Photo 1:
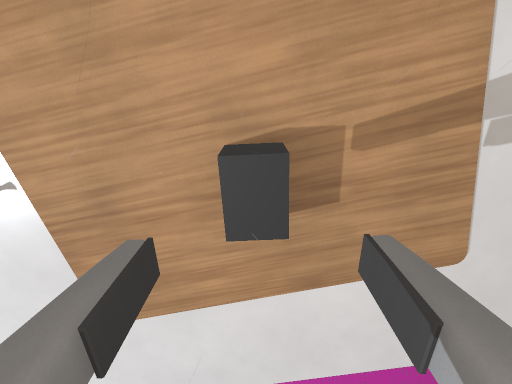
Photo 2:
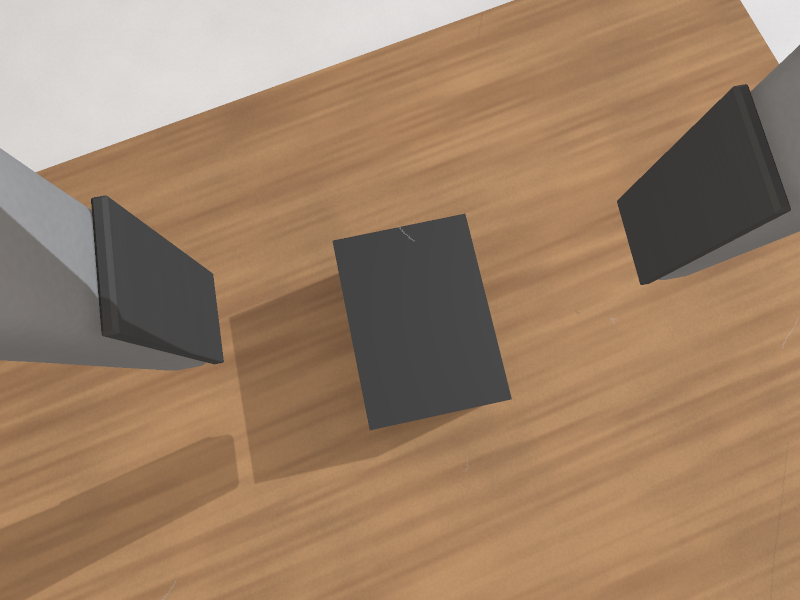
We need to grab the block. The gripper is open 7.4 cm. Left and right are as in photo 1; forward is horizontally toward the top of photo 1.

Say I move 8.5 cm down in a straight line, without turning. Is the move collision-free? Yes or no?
Yes
